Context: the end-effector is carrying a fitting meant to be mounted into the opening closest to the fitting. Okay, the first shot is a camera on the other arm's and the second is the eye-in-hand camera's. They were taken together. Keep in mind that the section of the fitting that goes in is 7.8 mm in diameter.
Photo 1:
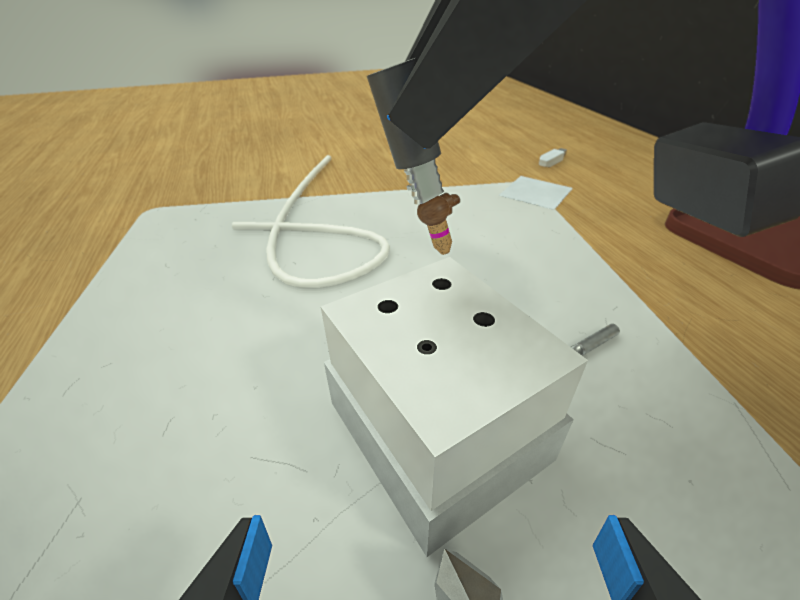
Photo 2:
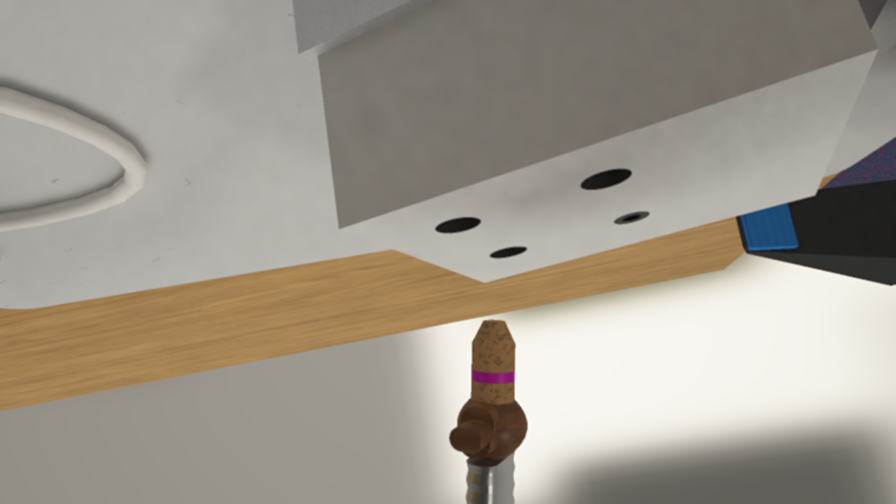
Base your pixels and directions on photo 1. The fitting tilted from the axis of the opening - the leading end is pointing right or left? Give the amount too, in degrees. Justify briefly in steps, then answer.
Leading end at [445, 252]
50 mm back along its center line: [408, 125]
If it were straight, that would be at [453, 123]
The difference has a component of 45.9 px left
At about 2.97 px/mm, that's 45.9 / 2.97 = 15.5 mm
Its rear end leans asin(15.5 / 50) = 18° that way, so its leading end points right
Answer: Right, 18°
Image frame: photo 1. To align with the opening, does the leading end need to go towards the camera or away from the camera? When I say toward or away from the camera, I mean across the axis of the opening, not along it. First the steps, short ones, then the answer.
Photo 1: leading end at [445, 252], opening at [441, 284]
Photo 2: leading end at [494, 320], opening at [458, 225]
Let g be the gap along the axis, d the offset away from photo 1's camera, and s the offset to the right in photo 1
s ≈ 0.6 mm
In photo 1 it looks 12.9 mm out along the axis: 0.8 g + 0.6 d = 12.9
In photo 2 it looks 3.3 mm across the axis (right is positive): -0.95 d + 0.31 s = 3.3
Solving: g = 18.6 mm, d = -3.3 mm
Answer: Away
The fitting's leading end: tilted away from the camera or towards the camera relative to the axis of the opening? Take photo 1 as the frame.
Towards
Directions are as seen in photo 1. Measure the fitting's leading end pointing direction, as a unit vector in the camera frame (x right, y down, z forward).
[0.30, 0.82, 0.49]
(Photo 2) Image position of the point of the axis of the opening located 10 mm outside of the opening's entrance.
[467, 277]
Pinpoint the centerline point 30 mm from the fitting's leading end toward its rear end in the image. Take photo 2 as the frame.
[491, 489]
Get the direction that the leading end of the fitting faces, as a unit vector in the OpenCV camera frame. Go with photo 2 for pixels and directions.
[0.02, -1.00, 0.00]
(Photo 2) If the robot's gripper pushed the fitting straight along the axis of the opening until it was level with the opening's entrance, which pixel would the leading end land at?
[475, 223]
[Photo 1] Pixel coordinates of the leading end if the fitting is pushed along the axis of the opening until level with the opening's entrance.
[442, 288]
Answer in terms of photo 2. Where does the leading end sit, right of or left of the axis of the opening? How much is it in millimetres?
Right, 3.3 mm
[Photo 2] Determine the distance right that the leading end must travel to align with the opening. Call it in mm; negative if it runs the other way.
-3.3
